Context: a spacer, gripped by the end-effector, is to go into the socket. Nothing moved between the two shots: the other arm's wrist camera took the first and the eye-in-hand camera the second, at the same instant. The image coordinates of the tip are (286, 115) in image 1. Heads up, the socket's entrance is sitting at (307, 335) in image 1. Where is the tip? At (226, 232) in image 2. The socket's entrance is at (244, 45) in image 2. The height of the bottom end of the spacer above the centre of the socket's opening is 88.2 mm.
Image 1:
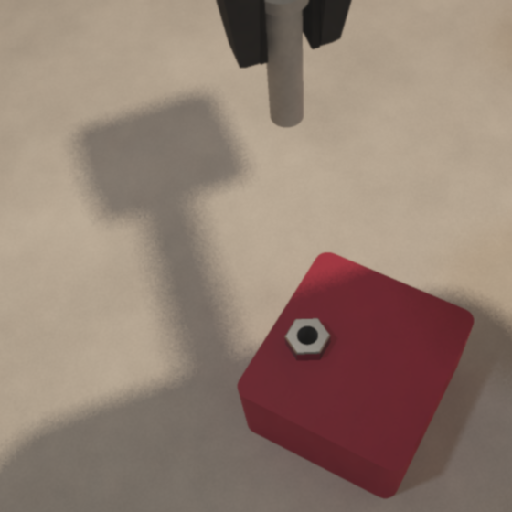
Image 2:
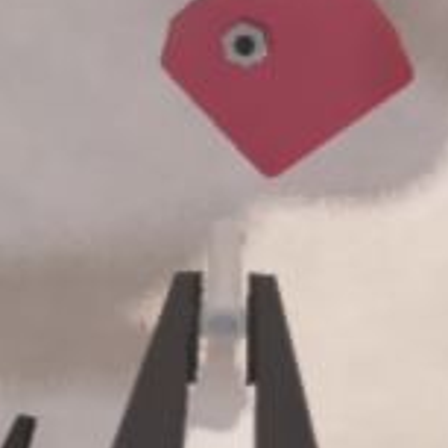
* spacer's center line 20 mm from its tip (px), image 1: (282, 18)
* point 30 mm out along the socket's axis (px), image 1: (304, 279)
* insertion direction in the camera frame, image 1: [0.04, 0.47, 0.88]
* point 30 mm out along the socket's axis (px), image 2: (243, 91)
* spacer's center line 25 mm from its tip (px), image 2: (223, 323)
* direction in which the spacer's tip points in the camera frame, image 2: [0.00, -0.58, 0.82]
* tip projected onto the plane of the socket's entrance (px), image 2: (236, 50)
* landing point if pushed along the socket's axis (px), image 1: (301, 341)
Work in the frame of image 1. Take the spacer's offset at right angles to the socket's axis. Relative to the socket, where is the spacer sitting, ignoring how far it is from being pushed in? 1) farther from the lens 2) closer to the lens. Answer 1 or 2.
2
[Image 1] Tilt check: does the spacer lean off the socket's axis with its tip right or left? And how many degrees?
left, 1.0°
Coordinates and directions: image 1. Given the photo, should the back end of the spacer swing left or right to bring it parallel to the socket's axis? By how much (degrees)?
left, 1.0°
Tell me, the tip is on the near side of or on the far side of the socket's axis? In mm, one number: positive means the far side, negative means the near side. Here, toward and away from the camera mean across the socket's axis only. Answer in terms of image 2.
+1
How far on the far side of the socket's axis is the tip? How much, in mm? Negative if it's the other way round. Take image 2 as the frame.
+1
